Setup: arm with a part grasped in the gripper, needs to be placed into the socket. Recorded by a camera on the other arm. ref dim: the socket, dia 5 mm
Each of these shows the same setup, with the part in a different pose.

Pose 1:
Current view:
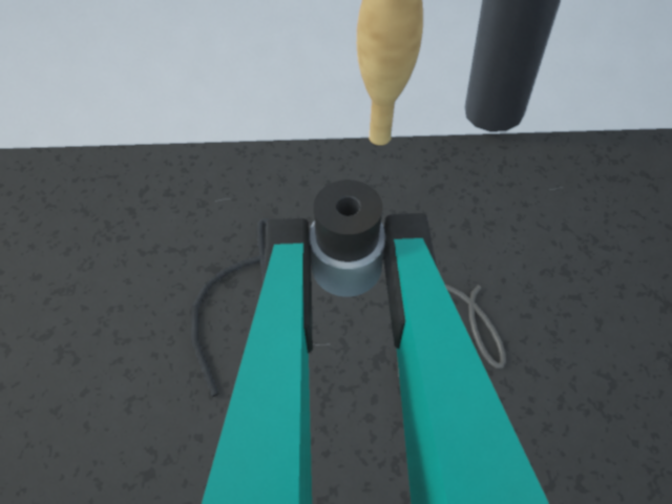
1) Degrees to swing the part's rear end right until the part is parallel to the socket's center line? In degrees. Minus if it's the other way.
0
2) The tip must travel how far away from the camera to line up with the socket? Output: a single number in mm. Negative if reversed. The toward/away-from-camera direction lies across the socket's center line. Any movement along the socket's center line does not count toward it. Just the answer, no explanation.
-9
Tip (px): (380, 137)
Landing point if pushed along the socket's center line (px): (376, 175)
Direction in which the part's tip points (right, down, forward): [0.01, 0.55, 0.84]

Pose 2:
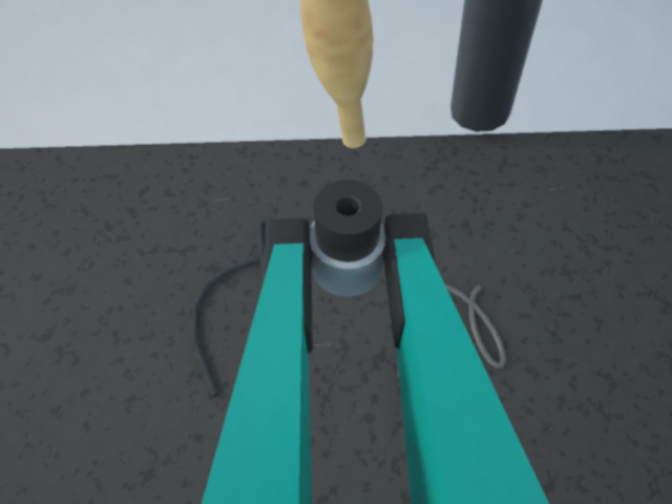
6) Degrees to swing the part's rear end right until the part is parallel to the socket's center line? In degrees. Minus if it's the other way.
8
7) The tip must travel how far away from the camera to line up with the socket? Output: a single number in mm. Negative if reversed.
-4
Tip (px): (354, 139)
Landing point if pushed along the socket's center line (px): (352, 190)
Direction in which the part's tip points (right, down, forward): [0.15, 0.55, 0.82]

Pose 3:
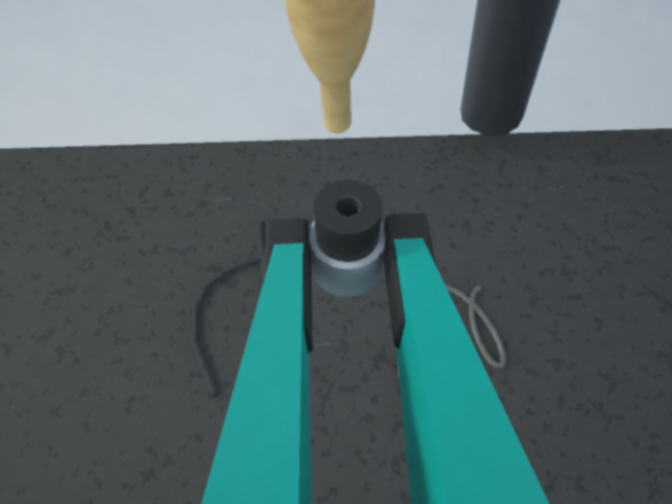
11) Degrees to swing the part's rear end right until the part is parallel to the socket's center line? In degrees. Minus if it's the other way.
2
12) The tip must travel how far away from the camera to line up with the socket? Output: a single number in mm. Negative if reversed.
5
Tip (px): (337, 123)
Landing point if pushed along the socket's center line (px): (338, 226)
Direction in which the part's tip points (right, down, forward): [0.04, 0.44, 0.90]

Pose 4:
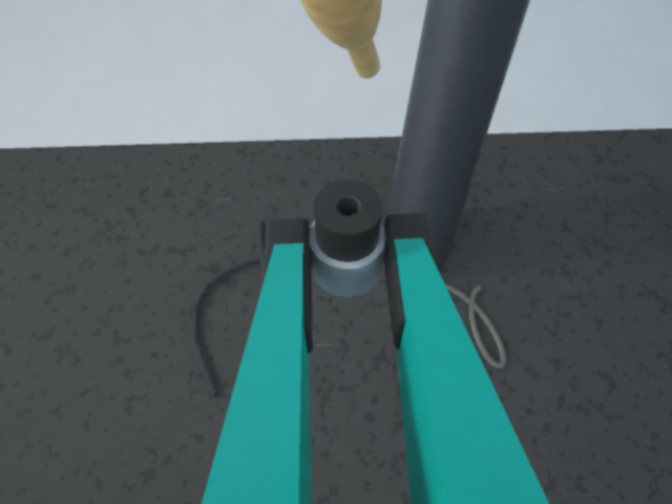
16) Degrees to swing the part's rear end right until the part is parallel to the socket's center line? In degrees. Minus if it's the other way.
12
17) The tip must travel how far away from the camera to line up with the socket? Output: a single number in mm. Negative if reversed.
-9
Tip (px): (368, 67)
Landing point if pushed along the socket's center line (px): (362, 174)
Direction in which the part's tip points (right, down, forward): [0.23, 0.11, 0.97]

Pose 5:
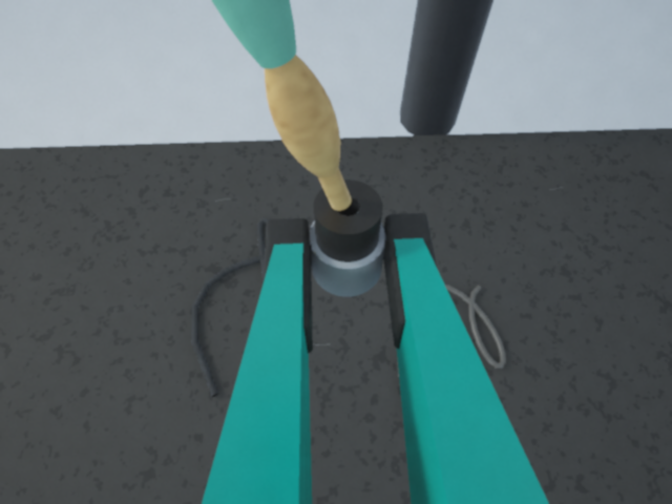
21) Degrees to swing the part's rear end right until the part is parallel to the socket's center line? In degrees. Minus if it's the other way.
17
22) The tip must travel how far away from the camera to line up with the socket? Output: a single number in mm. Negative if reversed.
0
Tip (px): (341, 202)
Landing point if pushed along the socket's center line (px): (341, 205)
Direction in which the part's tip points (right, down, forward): [0.30, 0.59, 0.75]
